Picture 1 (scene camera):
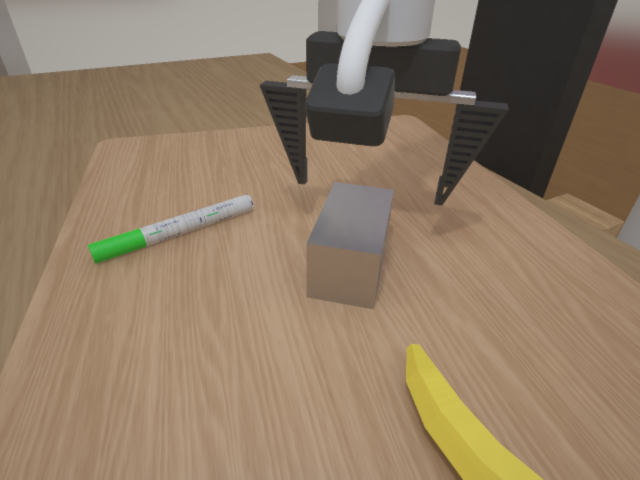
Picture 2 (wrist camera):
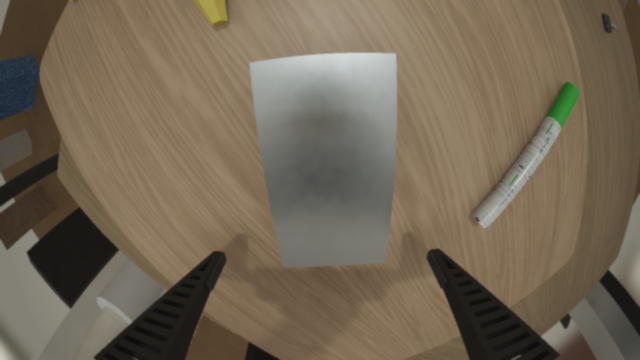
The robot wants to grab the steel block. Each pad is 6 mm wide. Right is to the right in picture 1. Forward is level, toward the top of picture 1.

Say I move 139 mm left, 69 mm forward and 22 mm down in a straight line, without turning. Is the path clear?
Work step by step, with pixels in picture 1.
Path of the gripper's tip: (368, 192) to (220, 175)
Height above the table: 41 mm to 20 mm
Nothing is in the way.
Answer: Yes
